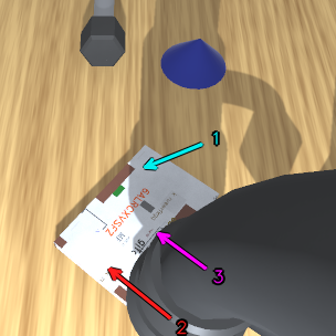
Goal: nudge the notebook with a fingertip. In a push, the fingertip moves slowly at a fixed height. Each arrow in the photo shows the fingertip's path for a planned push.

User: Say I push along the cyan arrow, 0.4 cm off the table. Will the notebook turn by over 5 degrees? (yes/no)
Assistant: yes
